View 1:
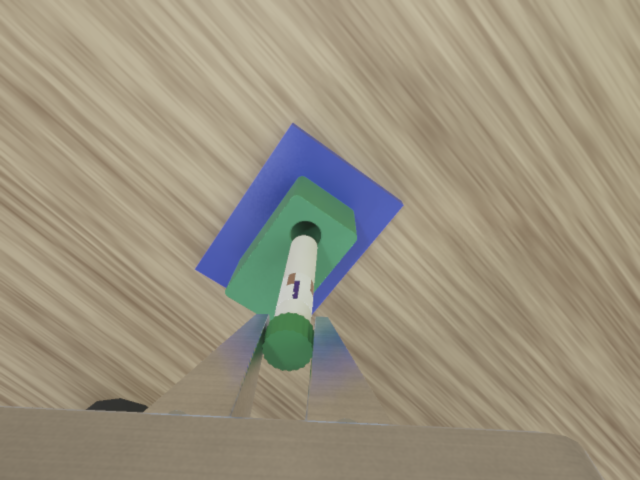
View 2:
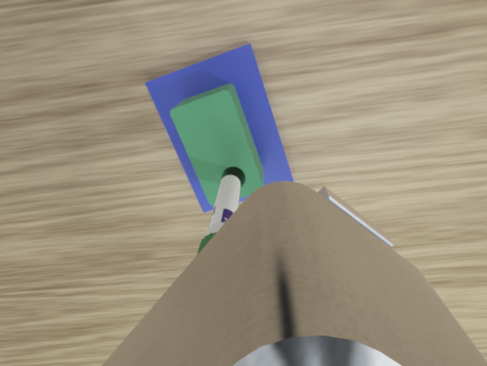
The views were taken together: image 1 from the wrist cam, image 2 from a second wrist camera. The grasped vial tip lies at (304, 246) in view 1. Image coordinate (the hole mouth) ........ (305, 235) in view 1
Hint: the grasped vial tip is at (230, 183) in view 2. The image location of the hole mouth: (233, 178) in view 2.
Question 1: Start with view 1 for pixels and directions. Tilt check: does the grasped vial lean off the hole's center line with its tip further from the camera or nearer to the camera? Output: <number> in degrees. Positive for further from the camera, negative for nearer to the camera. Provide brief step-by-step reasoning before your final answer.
If it were straight, the grasped vial would be seen about 25° from end-on
It's seen about 25° from end-on
Its tail end leans 25 - 25 = 0°
=> 0
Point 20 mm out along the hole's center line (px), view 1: (302, 251)
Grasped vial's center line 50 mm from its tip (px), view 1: (295, 299)
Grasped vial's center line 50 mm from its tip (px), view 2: (222, 222)
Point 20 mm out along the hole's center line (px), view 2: (231, 190)
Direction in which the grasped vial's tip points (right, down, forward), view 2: [0.03, -0.39, 0.92]
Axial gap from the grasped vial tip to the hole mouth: 11.4 mm
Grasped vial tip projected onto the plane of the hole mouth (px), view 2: (231, 177)
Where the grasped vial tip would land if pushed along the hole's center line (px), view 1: (305, 237)

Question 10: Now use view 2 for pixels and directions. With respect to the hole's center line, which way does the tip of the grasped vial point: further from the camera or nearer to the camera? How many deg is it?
0 degrees
